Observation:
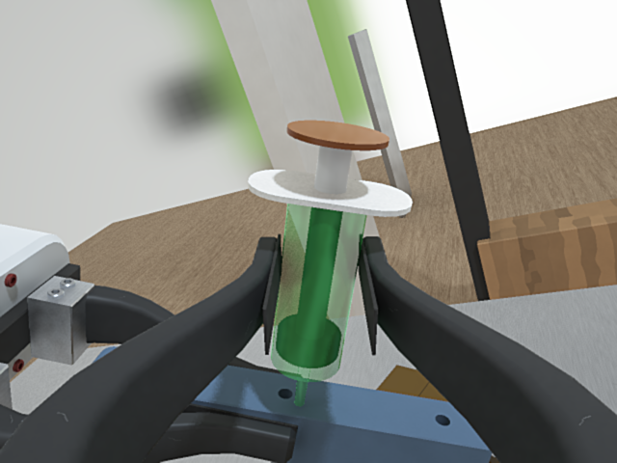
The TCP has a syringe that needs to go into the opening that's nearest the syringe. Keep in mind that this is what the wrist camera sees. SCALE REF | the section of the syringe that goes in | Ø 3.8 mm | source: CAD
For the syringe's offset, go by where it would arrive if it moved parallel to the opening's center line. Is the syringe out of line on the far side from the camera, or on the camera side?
On the camera side, 4.3 mm.
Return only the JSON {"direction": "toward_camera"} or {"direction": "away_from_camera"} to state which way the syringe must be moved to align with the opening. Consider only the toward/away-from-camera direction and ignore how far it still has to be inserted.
{"direction": "away_from_camera"}
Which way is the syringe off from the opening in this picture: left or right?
right
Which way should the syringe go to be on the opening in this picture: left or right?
left
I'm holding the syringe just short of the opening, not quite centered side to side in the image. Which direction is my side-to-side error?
Rightward.
